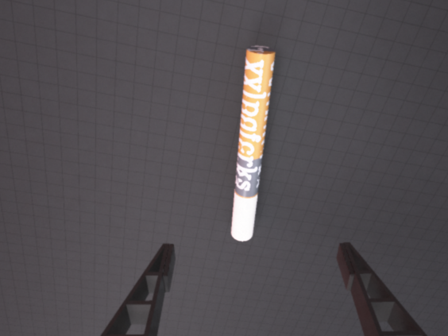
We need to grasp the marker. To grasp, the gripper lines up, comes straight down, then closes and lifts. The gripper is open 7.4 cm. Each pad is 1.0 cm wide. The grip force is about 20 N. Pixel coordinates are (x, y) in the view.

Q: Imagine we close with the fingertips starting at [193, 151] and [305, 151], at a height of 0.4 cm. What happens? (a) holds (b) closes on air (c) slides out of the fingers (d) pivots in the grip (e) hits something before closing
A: a
